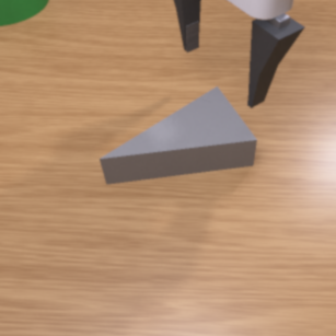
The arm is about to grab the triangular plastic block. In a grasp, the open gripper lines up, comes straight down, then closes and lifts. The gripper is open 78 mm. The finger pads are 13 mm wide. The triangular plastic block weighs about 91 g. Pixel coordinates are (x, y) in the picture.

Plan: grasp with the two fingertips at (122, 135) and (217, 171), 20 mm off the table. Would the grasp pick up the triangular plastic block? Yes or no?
Yes
